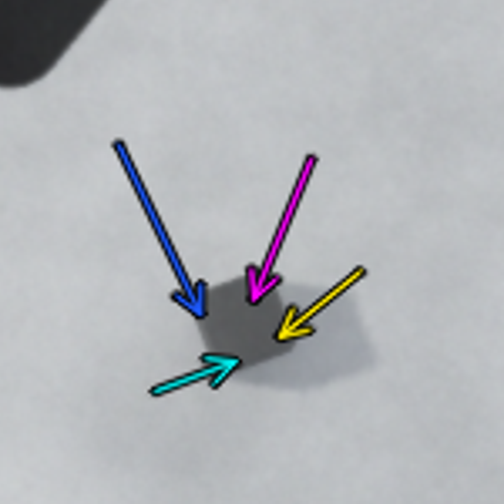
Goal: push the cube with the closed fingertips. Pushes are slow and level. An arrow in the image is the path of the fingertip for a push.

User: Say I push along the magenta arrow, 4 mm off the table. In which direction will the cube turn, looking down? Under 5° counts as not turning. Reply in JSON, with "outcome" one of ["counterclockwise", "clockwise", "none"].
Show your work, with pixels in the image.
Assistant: The push goes from (311, 158) to (253, 298).
In the image, it goes mostly down.
The center of mass is at (242, 323).
The push's line passes through the center of mass.
Pushing down, through the center of mass, slides it with almost no turn.
Answer: {"outcome": "none"}
